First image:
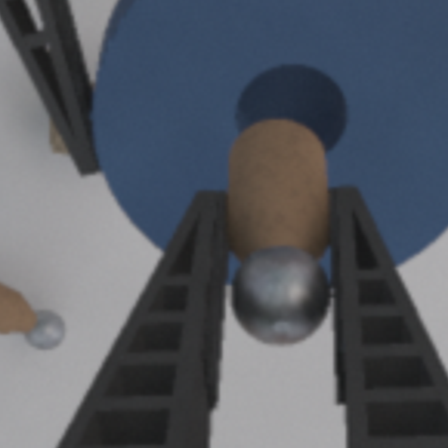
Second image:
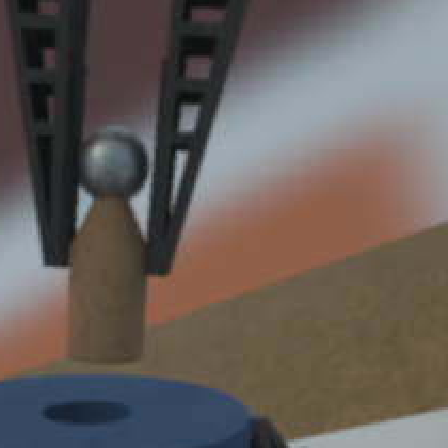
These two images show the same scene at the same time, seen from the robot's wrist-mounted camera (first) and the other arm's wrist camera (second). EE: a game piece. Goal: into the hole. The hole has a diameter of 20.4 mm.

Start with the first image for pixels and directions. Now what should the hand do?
Swing the game piece's back end 3° right, pivoting on its leading end. Move the game piece 3.7 mm right and 2.0 mm closer to the camera. Then guide it straight in.
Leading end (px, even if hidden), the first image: (277,160)
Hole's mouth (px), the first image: (291,116)
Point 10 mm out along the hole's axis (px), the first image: (295,142)
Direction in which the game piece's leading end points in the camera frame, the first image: [-0.05, -0.60, 0.80]
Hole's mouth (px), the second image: (87,412)
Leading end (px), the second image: (104,357)
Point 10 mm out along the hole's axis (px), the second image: (86,367)
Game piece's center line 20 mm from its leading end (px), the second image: (108,262)
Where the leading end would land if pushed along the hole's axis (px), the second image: (104,410)
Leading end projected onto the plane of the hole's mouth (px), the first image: (273,128)
